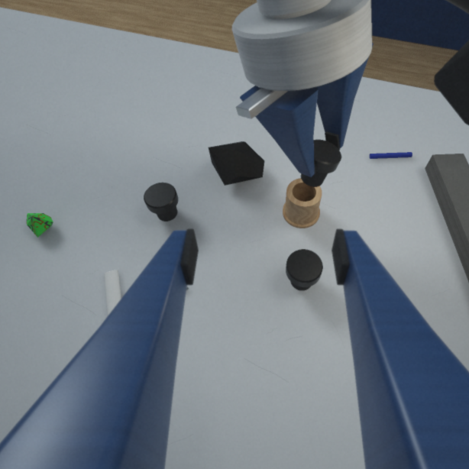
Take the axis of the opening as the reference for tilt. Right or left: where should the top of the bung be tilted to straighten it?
left
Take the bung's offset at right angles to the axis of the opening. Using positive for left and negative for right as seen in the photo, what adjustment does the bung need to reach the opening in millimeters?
+4 mm
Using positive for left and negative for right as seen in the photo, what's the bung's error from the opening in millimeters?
-4 mm
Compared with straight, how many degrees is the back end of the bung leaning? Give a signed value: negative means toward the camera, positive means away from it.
+10°
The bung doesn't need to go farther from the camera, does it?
Yes, it does.
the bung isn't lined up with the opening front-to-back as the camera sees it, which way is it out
forward, toward the camera
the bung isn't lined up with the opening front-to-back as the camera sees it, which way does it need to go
back, away from the camera
